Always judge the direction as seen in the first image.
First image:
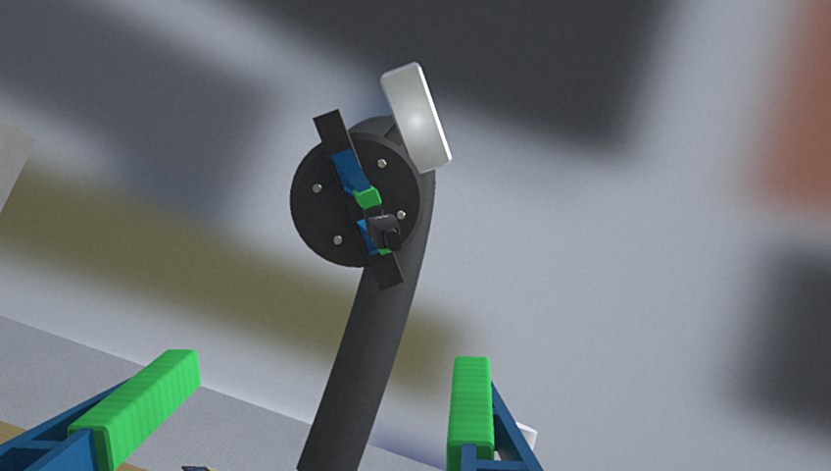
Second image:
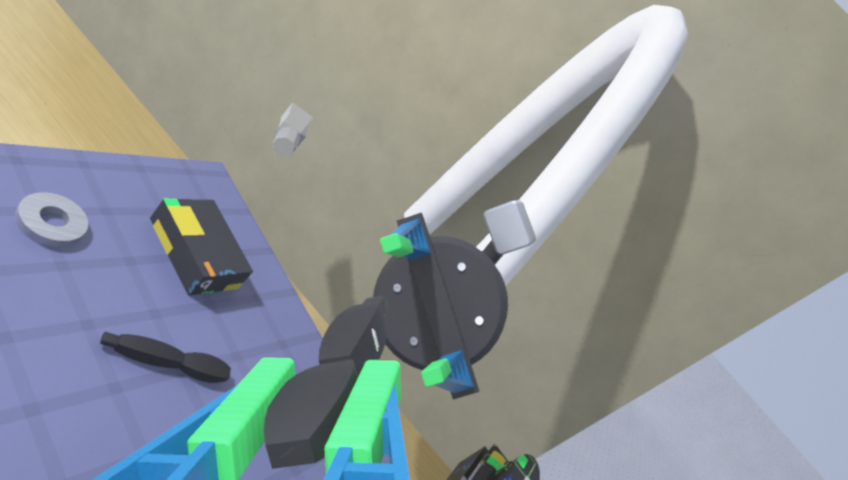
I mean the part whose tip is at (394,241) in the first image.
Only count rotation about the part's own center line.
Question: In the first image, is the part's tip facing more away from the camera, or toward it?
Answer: toward
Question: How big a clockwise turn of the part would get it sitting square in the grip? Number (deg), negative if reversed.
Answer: -11
